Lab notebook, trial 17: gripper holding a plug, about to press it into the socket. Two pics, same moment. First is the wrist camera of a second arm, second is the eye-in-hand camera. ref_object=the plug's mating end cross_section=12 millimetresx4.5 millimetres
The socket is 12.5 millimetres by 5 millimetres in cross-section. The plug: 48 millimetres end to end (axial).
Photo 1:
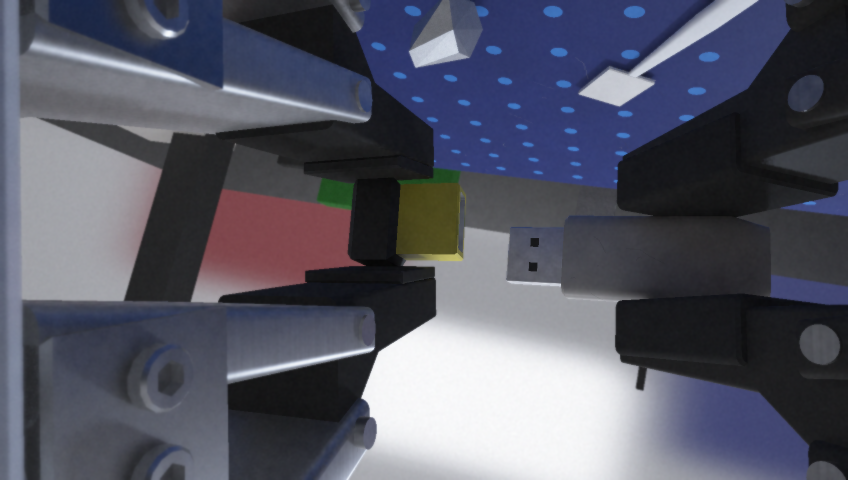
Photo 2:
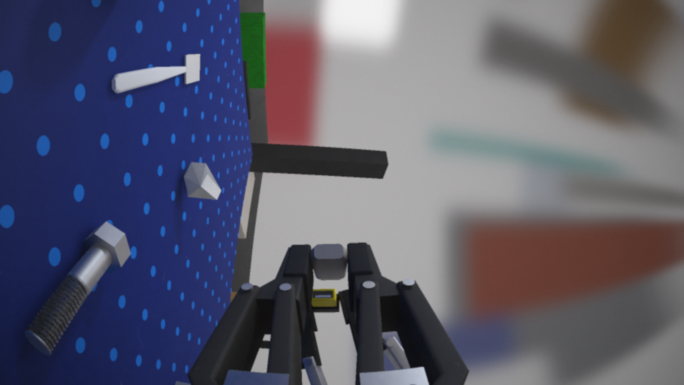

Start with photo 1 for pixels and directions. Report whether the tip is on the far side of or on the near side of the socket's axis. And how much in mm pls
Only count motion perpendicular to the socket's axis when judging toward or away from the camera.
Far side, 6.5 mm

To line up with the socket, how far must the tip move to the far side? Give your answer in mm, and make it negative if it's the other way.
-6.5

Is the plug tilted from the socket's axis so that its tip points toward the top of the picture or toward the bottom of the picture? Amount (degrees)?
Up, 1.0°

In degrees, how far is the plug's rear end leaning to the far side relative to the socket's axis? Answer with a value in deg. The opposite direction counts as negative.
-9.2

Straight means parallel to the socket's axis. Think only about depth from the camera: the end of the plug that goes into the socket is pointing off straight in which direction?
Away from the camera

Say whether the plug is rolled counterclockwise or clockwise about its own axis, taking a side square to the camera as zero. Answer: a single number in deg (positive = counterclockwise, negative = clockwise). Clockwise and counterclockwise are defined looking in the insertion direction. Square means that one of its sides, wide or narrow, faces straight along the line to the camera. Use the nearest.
-9.2

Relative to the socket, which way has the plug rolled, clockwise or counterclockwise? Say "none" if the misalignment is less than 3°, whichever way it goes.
none
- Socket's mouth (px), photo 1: (461, 222)
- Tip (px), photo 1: (510, 255)
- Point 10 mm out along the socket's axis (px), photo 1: (508, 222)
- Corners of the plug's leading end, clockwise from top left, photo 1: (509, 226), (514, 231), (511, 283), (505, 281)
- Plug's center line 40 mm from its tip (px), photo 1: (717, 262)
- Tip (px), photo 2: (330, 276)
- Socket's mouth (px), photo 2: (322, 294)
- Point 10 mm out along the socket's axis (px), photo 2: (321, 289)
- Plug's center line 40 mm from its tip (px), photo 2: (329, 256)
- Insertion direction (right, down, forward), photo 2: [0.04, 0.62, 0.78]
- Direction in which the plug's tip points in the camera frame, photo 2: [-0.02, 0.50, 0.87]
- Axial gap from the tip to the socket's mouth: 9.6 mm
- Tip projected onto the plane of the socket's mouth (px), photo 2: (331, 282)
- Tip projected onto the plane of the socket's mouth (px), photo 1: (467, 255)

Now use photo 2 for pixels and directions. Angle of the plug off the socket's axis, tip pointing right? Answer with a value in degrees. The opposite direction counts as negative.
-1.0
